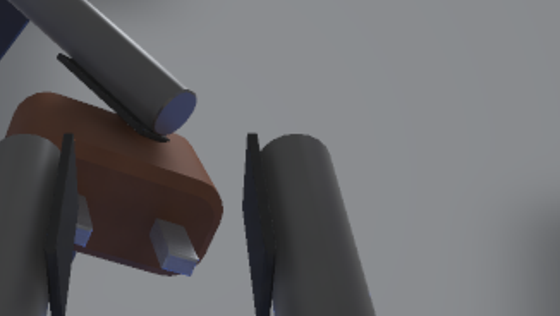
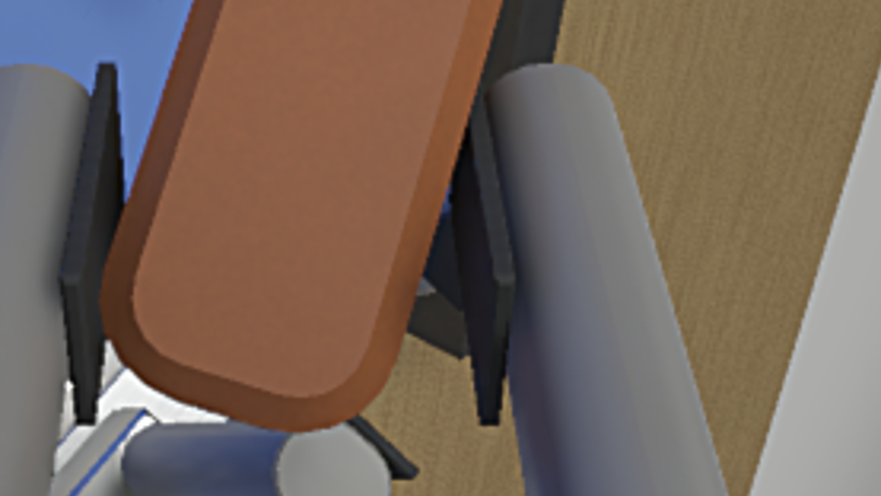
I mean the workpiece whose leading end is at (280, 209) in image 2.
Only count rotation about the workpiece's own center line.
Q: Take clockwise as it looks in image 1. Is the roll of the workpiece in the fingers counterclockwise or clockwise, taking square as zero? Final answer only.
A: Counterclockwise

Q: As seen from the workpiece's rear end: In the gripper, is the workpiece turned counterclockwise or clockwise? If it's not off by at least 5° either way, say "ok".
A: Clockwise

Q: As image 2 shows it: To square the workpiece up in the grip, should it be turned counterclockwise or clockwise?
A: Counterclockwise
